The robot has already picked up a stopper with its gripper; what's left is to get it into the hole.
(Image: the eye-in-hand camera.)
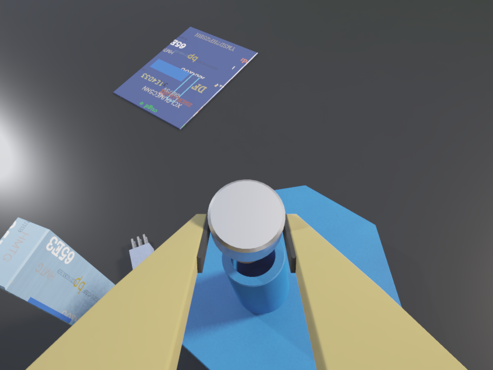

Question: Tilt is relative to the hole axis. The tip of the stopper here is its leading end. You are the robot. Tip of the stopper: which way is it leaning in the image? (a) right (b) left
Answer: b
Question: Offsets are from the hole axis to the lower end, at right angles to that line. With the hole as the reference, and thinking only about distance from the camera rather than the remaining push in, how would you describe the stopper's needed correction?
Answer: Closer to the camera
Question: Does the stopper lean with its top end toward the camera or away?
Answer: toward
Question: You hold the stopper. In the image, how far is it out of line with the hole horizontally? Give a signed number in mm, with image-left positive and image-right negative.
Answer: +1 mm
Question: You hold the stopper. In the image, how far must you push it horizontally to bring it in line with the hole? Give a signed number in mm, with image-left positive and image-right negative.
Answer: -1 mm
